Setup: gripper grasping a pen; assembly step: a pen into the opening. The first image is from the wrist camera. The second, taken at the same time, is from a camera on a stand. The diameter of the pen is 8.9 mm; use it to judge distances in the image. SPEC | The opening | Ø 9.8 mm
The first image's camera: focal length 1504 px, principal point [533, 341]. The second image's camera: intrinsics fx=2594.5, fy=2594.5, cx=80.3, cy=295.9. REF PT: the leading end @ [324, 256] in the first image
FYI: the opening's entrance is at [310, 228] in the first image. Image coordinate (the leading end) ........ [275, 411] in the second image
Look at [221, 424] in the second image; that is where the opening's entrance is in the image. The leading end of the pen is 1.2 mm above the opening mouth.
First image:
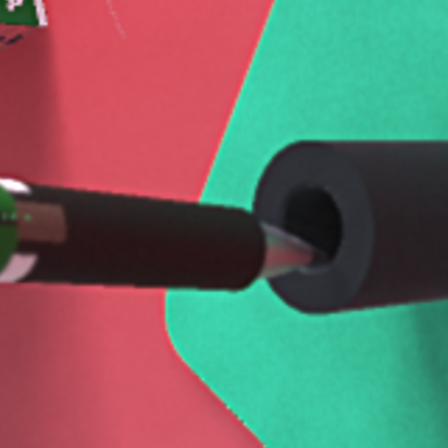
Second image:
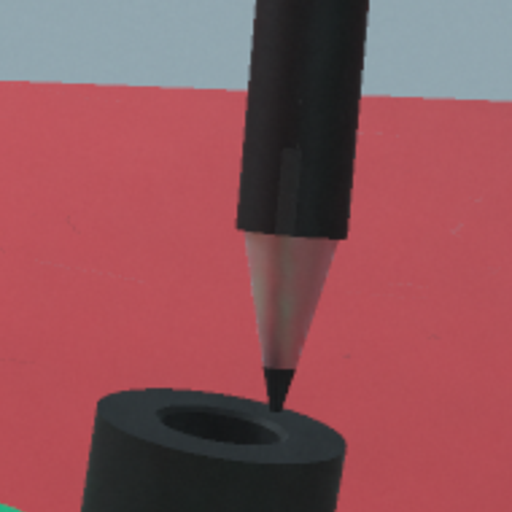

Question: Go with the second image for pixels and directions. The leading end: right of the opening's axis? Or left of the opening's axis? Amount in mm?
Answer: 4.1 mm right

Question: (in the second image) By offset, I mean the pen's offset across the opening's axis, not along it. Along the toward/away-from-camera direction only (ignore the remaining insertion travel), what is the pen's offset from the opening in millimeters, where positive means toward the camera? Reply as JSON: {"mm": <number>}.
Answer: {"mm": -2.2}

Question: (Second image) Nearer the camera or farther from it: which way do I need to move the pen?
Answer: Nearer the camera.

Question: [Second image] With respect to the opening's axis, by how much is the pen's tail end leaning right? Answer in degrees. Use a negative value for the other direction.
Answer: -4.3

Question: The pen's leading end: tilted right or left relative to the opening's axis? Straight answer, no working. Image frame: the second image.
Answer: Right

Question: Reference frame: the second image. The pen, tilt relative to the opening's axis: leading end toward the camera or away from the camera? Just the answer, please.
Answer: Toward

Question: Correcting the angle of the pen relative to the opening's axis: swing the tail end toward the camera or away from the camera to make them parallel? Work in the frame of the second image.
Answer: Toward
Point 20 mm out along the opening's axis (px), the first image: [169, 236]
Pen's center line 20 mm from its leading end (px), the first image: [195, 246]
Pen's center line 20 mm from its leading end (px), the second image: [297, 162]
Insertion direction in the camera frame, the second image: [-0.14, 0.97, 0.21]
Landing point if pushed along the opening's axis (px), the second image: [273, 426]
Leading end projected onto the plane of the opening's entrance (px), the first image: [332, 255]

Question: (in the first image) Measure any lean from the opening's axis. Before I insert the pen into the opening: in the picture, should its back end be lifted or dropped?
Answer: Dropped

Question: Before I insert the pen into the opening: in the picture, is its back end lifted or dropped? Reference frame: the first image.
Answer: Lifted
